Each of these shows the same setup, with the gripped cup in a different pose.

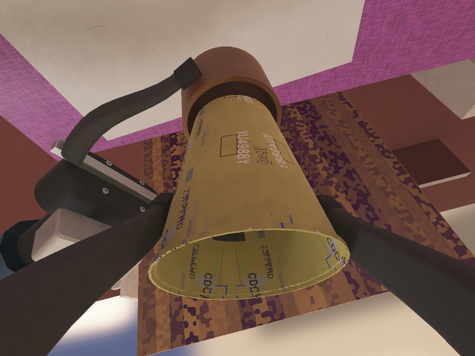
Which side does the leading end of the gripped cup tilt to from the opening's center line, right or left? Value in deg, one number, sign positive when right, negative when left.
5
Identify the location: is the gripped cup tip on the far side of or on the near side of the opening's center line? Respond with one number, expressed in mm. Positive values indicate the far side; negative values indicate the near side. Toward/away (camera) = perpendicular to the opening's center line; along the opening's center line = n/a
2.8
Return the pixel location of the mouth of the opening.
(233, 125)
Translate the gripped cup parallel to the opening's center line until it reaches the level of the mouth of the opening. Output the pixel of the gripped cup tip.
(233, 128)

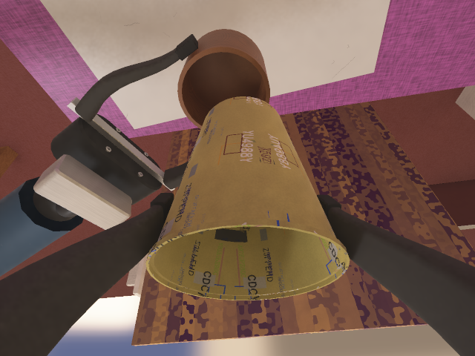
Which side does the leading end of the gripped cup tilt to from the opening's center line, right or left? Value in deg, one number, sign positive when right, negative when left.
0
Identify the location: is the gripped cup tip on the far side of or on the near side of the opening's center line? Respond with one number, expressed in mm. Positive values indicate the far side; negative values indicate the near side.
11.0
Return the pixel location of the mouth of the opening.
(224, 97)
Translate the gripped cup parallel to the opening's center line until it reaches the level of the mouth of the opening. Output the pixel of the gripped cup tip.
(241, 111)
